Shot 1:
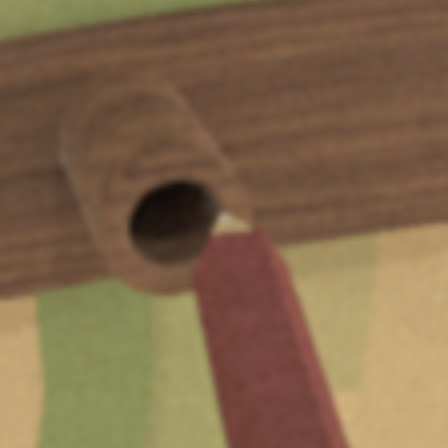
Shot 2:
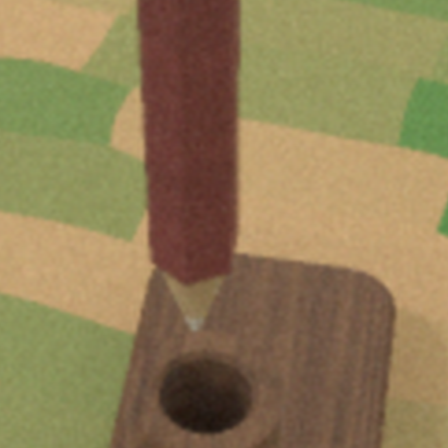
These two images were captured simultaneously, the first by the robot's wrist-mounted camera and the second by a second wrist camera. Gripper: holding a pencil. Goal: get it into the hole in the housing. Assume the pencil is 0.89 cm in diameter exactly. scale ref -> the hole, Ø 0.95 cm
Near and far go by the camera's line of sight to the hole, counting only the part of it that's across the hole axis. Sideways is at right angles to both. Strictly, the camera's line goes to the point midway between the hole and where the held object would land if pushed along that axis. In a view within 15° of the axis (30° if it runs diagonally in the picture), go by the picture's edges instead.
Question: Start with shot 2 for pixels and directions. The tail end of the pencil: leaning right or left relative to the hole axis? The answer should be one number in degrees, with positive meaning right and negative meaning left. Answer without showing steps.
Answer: -1

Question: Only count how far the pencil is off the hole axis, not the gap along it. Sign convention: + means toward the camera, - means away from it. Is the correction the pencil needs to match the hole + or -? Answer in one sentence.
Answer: The correction is +.

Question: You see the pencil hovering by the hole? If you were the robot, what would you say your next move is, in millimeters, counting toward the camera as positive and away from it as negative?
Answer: +4.4 mm

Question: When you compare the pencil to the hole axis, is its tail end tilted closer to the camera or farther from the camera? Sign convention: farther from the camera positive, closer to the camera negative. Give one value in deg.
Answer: -7

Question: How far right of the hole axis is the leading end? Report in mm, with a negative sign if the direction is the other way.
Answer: -1.3
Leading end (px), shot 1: (225, 217)
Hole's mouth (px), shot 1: (175, 225)
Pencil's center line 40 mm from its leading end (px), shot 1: (274, 396)
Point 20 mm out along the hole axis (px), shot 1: (216, 300)
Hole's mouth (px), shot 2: (206, 392)
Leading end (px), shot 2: (195, 326)
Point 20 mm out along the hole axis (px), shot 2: (211, 260)
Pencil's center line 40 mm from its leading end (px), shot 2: (190, 70)
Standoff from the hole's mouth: 4.9 mm
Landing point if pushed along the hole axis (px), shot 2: (194, 356)
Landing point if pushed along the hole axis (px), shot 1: (215, 201)
